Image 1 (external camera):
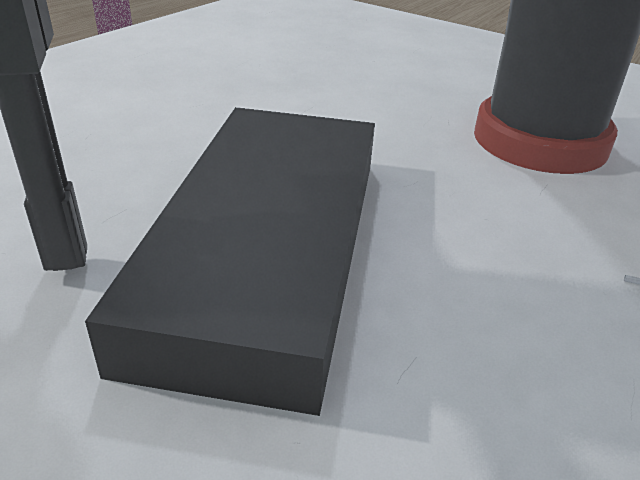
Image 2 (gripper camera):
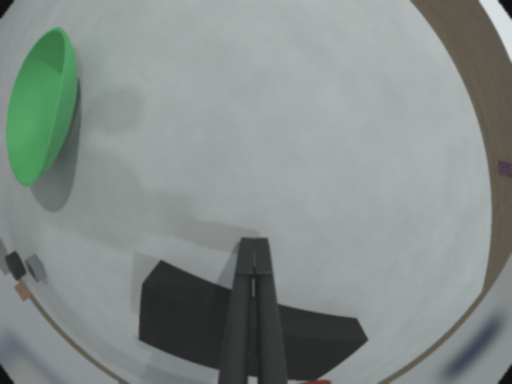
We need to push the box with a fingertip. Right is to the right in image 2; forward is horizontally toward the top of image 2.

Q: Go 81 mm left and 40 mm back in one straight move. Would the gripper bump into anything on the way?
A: Yes
